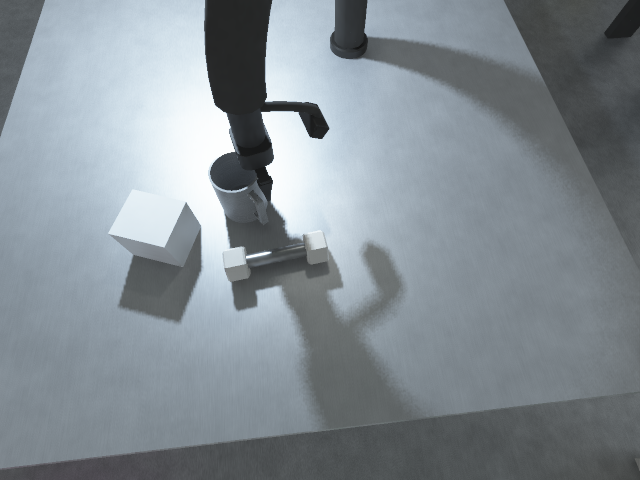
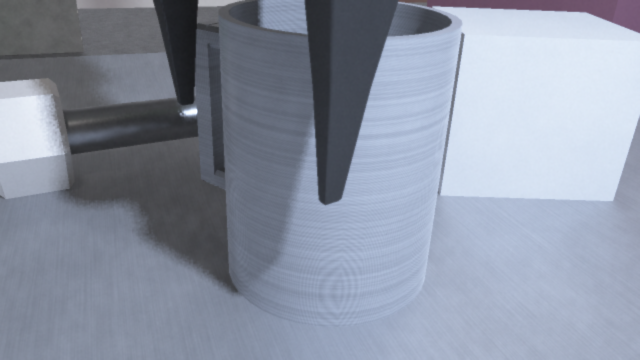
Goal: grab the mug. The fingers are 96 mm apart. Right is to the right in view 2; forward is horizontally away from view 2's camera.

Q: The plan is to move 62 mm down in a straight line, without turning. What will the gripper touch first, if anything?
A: The mug
